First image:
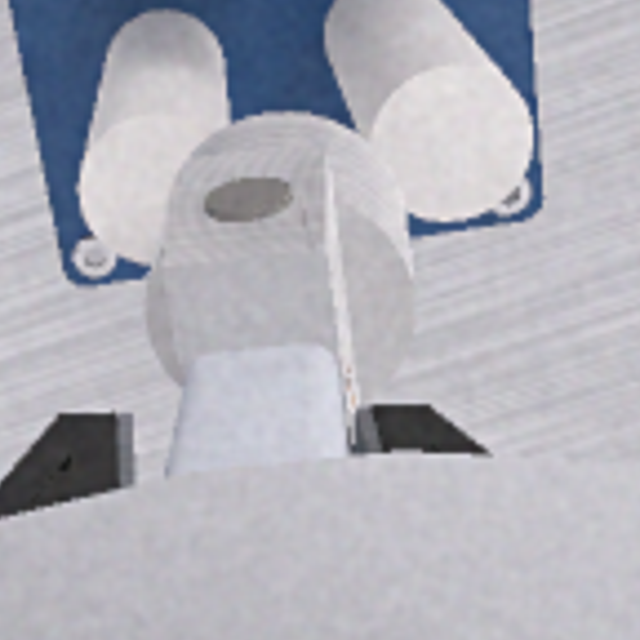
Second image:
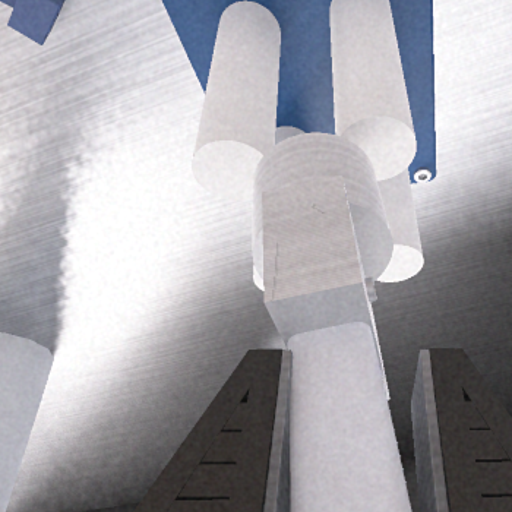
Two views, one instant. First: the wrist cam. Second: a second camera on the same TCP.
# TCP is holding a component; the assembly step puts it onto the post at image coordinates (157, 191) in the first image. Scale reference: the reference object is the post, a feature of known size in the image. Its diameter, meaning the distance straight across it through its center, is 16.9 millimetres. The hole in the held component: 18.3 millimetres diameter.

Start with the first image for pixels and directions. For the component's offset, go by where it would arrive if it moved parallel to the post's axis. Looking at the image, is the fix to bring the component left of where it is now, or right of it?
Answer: The fix is to bring it left.
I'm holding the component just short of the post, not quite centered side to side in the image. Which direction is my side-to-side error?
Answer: Rightward.
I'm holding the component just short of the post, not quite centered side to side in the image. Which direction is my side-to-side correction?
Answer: Leftward.
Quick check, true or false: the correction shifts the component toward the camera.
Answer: True
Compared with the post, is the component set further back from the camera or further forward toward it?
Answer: Further back
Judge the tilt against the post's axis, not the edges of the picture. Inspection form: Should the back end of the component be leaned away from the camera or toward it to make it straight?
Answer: The back end should be leaned 5.3° toward the camera.
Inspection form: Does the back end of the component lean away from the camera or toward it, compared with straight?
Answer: The back end leans 5.3° away from the camera.
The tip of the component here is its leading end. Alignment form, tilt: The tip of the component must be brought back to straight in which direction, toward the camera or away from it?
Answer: The tip must be brought back 5.3° away from the camera.
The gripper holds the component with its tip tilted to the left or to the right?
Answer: The tip is tilted to the right.
